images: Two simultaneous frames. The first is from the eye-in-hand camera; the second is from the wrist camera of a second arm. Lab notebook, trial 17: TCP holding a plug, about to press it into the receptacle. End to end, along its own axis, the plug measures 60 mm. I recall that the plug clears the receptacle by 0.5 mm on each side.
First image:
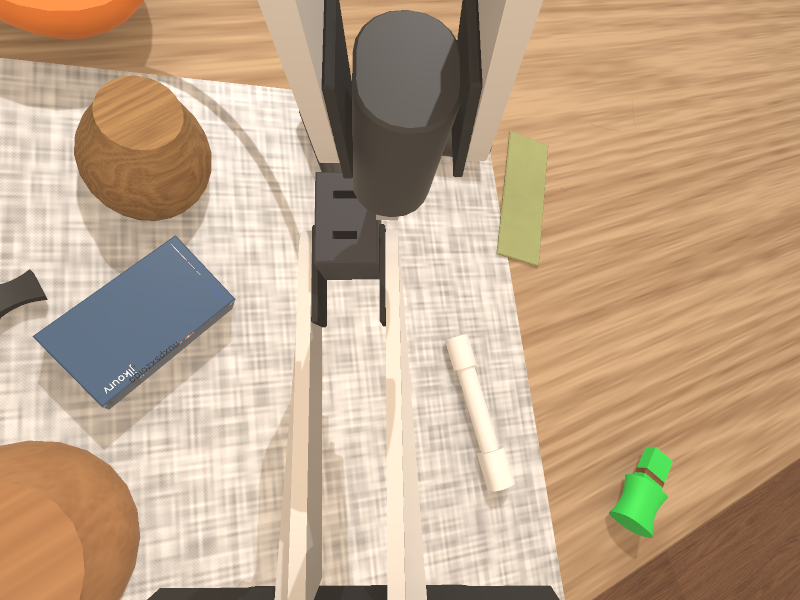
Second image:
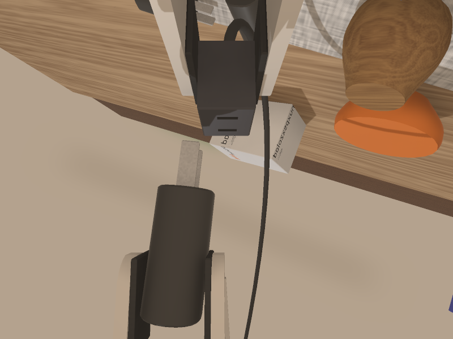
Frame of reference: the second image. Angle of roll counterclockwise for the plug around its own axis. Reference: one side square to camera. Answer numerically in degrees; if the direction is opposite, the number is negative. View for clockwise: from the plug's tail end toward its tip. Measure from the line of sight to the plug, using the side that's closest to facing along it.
8
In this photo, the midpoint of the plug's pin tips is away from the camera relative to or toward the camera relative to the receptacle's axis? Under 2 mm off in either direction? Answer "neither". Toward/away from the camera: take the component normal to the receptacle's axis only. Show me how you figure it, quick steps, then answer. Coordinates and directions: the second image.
The second image: tip at (193, 145), receptacle at (227, 124)
The first image: tip at (386, 197), receptacle at (344, 214)
Let g be the gap along the axis, d the offset away from the second image's camera, and s the offset to the right in the second image
s ≈ -12.7 mm
In the second image it looks 7.8 mm out along the axis: 0.94 g + 0.34 d + 0.02 s = 7.8
In the first image it looks 1.0 mm out along the axis: 0.34 g + 0.87 d + 0.35 s = 1.0
Solving: g = 7.3 mm, d = 3.4 mm
=> away
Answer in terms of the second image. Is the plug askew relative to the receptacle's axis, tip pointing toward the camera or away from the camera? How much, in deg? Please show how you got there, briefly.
Tip at (193, 145)
50 mm back along its center line: (175, 285)
If it were straight, that would be at (189, 287)
The difference has a component of 0.9 px away from the camera
At about 0.58 px/mm, that's 0.9 / 0.58 = 1.6 mm
Its tail end leans asin(1.6 / 50) = 2° that way, so its tip points toward the camera
=> toward, 2°
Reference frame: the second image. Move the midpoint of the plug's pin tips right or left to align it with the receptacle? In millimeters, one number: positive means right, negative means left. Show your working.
Tip at (193, 145), receptacle at (227, 124)
Gap along the axis ≈ 7.4 mm
Pushed straight in, it lands at (193, 126)
Its miss has a component of 33.9 px left
Scale that way ≈ 2.68 px/mm
Offset = 33.9 / 2.68 = 12.6 mm
=> 12.6
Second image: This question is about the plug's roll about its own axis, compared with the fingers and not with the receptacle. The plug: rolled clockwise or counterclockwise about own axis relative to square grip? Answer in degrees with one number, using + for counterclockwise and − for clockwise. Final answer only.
0
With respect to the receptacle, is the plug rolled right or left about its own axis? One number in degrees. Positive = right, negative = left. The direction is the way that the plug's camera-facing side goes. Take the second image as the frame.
0
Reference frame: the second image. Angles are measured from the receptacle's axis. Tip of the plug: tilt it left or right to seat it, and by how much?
Left by 6°
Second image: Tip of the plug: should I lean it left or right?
Left.
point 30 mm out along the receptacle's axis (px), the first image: (331, 174)
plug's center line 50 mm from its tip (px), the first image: (403, 98)
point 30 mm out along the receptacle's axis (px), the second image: (227, 205)
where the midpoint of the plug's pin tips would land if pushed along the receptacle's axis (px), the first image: (387, 206)
